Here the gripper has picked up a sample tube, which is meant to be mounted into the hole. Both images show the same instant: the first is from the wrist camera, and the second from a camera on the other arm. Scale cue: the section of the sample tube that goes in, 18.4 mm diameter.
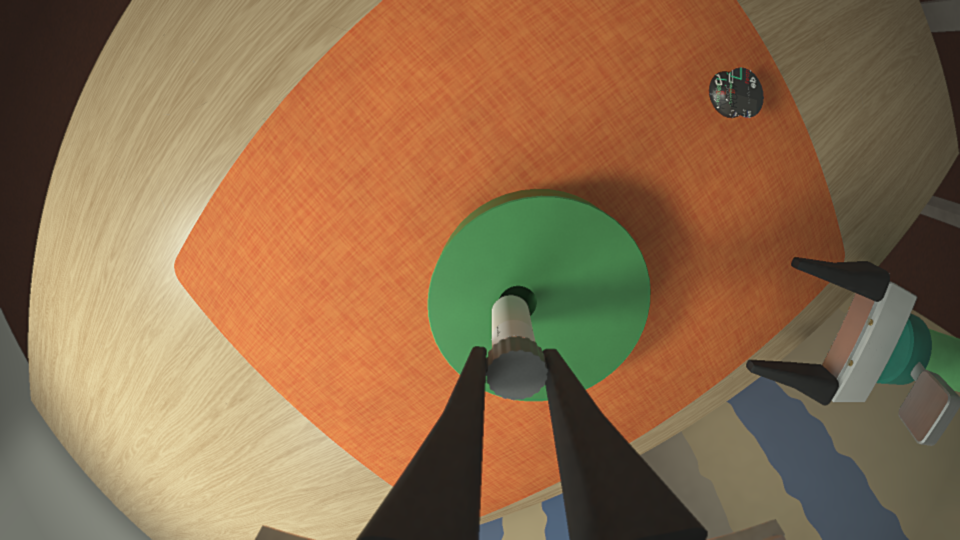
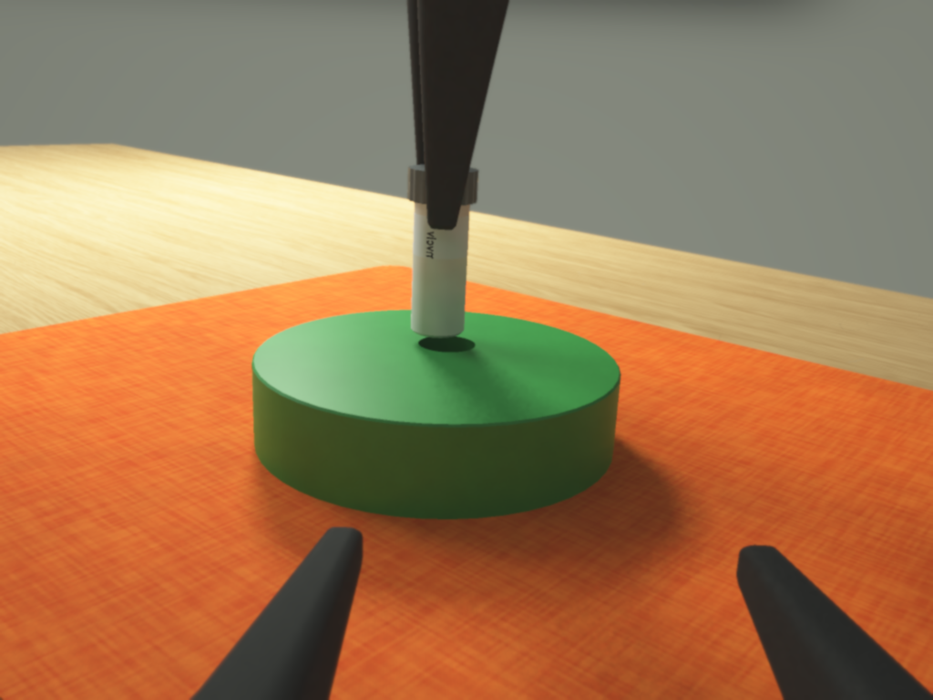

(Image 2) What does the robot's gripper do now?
Move the sample tube 3.4 mm right and 3.3 mm towards the camera. Then guide it straight in.

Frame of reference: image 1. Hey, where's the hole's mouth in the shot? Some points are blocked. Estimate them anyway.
(517, 303)

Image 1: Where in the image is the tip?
(510, 311)

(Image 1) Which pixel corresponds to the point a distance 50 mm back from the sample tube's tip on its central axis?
(516, 368)

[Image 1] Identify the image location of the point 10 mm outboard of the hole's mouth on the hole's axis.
(518, 312)

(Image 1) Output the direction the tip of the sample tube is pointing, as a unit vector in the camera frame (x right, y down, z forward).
[0.03, -0.33, 0.94]

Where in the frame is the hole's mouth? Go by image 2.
(446, 343)

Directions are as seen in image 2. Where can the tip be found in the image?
(437, 330)

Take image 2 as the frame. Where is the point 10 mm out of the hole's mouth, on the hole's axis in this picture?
(448, 315)

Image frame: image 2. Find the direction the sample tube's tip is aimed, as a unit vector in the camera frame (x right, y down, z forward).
[-0.05, 0.95, 0.31]

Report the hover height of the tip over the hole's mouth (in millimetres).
3.5 mm

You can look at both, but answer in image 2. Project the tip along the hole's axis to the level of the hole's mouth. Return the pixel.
(437, 340)

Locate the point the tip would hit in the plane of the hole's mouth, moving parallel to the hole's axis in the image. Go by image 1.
(509, 308)

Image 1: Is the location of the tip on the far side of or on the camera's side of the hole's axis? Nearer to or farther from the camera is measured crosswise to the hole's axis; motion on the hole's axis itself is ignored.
Far side

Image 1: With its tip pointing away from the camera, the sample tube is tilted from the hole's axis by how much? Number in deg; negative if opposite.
0

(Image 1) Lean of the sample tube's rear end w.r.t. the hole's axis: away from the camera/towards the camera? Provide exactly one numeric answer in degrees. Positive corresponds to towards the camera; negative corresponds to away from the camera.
0
